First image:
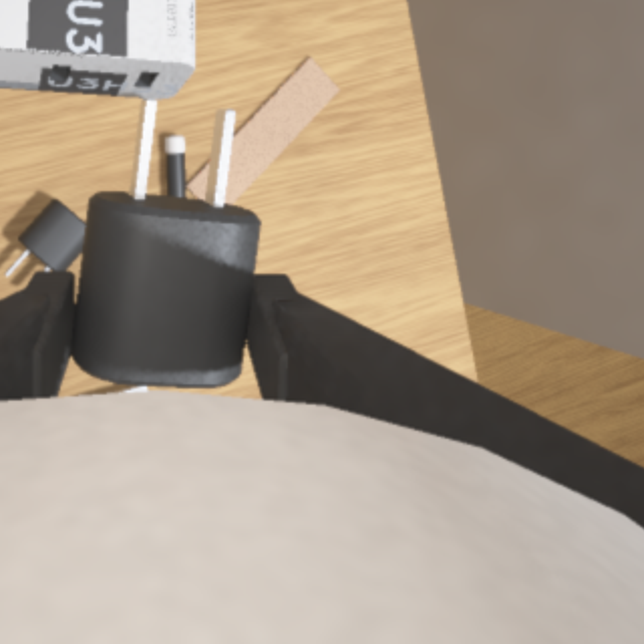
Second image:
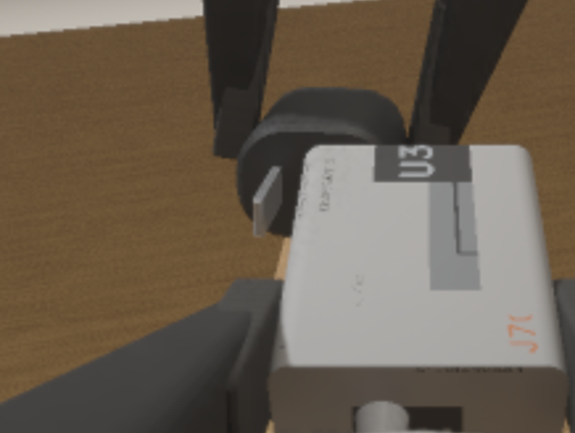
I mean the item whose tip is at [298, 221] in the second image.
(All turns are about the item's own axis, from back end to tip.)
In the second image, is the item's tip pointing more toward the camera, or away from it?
toward
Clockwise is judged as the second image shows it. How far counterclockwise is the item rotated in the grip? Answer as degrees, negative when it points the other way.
11
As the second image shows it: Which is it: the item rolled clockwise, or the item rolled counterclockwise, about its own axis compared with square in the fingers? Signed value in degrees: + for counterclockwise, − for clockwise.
11
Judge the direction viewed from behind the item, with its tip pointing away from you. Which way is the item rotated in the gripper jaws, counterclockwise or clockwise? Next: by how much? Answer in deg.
clockwise, 11 degrees
